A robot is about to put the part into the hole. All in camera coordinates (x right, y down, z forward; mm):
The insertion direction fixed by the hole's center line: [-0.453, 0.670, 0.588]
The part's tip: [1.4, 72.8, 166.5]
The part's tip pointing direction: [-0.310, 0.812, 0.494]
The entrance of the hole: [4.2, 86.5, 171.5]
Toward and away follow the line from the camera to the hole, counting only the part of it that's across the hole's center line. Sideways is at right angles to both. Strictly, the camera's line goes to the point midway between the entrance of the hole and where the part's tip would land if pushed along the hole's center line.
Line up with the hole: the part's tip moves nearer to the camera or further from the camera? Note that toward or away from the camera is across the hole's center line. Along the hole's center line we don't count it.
further
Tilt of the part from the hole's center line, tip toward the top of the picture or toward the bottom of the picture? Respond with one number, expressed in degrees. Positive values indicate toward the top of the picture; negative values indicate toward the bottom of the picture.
-13
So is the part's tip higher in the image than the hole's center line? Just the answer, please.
yes
